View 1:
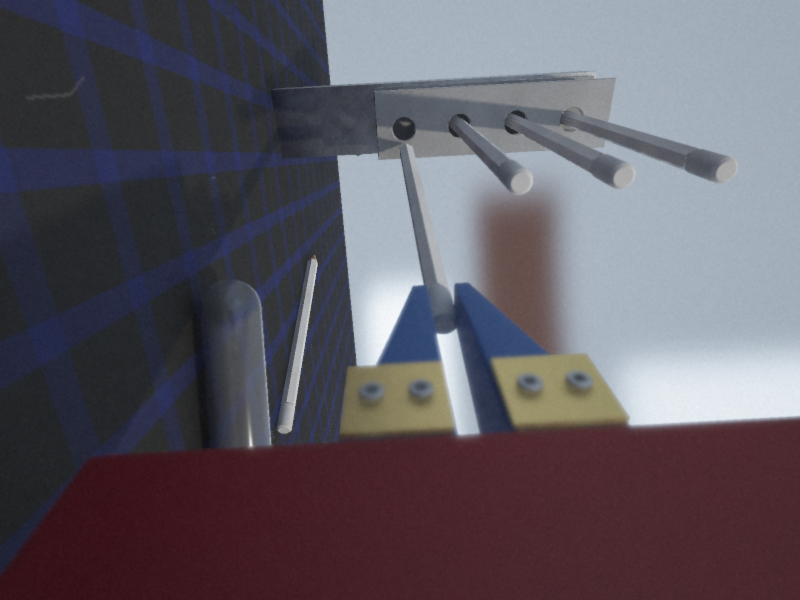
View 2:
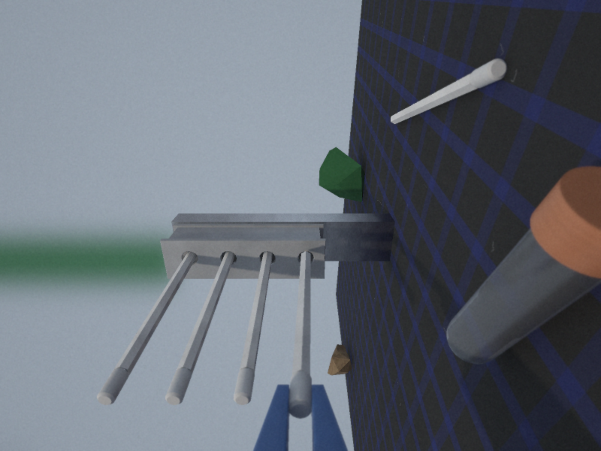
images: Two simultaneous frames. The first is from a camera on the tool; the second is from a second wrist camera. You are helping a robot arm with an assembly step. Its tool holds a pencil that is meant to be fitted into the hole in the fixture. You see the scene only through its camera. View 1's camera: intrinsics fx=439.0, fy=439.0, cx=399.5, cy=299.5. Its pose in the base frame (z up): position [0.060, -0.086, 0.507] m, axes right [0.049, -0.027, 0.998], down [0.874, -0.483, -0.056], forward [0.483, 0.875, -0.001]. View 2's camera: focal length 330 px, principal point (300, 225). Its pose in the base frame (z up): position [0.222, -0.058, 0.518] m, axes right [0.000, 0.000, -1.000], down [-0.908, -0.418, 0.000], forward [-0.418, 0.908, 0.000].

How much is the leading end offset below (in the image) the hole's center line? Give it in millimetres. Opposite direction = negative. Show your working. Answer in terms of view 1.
Leading end at (404, 143), hole at (403, 129)
Gap along the axis ≈ 1.5 mm
Pushed straight in, it lands at (404, 143)
Its miss has a component of 14.4 px toward the bottom of the picture
Scale that way ≈ 1.97 px/mm
Offset = 14.4 / 1.97 = 7.3 mm
So: 7.3
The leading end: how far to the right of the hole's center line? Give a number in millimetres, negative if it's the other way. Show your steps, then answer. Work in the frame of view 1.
Leading end at (404, 143), hole at (403, 129)
Gap along the axis ≈ 1.5 mm
Pushed straight in, it lands at (404, 143)
Its miss has a component of 0.9 px to the right
Scale that way ≈ 1.87 px/mm
Offset = 0.9 / 1.87 = 0.5 mm
So: 0.5
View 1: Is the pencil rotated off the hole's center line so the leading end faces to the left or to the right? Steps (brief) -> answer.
Leading end at (404, 143)
50 mm back along its center line: (412, 181)
If it were straight, that would be at (408, 163)
The difference has a component of 4.2 px to the right
At about 2.27 px/mm, that's 4.2 / 2.27 = 1.9 mm
Its tail end leans asin(1.9 / 50) = 2° that way, so its leading end points to the left
So: left
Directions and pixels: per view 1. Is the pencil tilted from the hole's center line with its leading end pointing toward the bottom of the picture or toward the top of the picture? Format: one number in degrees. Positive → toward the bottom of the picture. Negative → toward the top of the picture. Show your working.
Leading end at (404, 143)
50 mm back along its center line: (412, 181)
If it were straight, that would be at (408, 163)
The difference has a component of 17.7 px toward the bottom of the picture
At about 2.31 px/mm, that's 17.7 / 2.31 = 7.7 mm
Its tail end leans asin(7.7 / 50) = 9° that way, so its leading end points toward the top of the picture
So: -9
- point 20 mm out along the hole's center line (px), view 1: (405, 134)
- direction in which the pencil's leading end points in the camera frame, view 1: [-0.06, -0.61, 0.79]
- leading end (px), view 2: (306, 250)
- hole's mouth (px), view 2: (306, 258)
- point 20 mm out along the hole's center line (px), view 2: (306, 272)
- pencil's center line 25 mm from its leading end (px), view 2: (305, 263)
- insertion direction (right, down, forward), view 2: [0.00, -0.42, 0.91]
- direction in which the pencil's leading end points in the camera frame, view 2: [0.03, -0.27, 0.96]
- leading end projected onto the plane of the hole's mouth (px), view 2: (306, 250)
